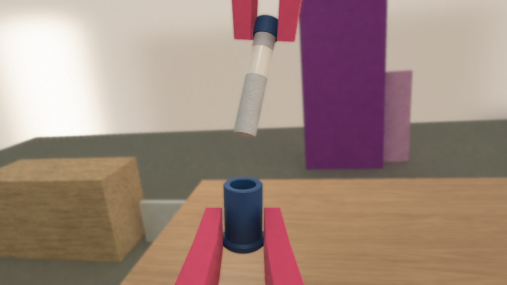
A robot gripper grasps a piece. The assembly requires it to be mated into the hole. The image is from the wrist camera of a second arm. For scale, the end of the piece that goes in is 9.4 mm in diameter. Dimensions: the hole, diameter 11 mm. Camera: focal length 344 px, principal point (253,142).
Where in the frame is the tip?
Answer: (244,134)
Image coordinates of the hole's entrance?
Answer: (243,183)
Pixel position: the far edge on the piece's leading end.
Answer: (243,136)
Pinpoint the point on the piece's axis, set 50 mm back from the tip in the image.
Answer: (267,26)
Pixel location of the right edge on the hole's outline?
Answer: (255,183)
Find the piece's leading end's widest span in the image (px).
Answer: 20 px
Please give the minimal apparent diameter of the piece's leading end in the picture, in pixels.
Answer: 4 px
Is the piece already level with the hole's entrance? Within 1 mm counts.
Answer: No
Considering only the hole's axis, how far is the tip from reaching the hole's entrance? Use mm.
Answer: 20.8 mm
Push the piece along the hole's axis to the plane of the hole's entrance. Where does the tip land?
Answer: (244,181)
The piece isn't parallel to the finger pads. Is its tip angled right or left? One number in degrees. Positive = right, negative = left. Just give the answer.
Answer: -5
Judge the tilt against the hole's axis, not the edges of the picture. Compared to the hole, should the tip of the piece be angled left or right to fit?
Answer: Right.
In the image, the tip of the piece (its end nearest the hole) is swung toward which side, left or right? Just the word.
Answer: left
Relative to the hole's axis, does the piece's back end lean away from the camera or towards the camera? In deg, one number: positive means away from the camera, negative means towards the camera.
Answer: +27
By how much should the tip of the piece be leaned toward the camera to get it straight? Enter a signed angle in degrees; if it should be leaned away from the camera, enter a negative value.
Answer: -27°
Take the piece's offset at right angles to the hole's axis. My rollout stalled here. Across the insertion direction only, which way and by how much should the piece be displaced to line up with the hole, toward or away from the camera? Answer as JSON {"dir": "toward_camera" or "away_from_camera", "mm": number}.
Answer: {"dir": "toward_camera", "mm": 3.1}
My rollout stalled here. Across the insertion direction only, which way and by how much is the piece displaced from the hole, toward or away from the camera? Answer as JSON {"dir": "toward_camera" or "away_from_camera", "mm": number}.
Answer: {"dir": "away_from_camera", "mm": 3.1}
